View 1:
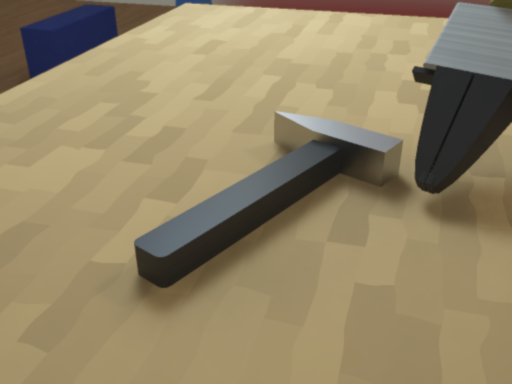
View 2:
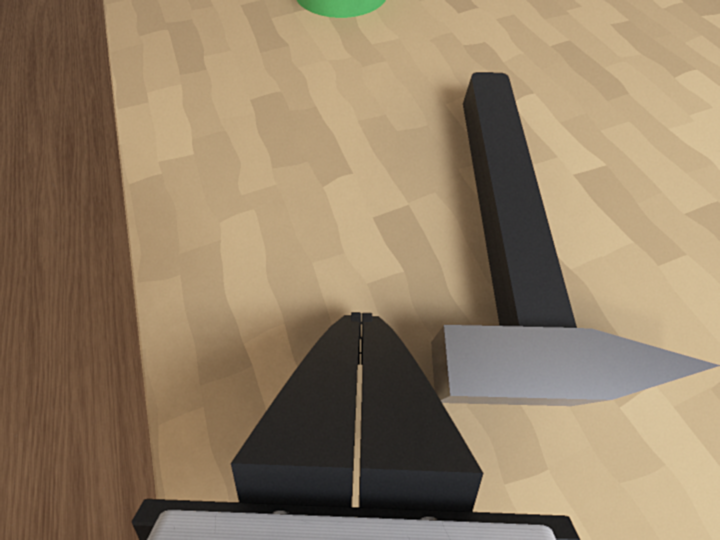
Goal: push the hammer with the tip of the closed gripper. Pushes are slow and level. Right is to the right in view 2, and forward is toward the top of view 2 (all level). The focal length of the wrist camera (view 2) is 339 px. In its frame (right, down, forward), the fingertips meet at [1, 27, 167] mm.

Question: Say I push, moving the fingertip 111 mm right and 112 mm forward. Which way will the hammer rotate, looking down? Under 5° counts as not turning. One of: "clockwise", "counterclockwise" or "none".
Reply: clockwise

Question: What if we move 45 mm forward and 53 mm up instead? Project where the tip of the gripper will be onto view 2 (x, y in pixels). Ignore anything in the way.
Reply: [362, 179]

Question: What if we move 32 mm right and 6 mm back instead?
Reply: [427, 337]
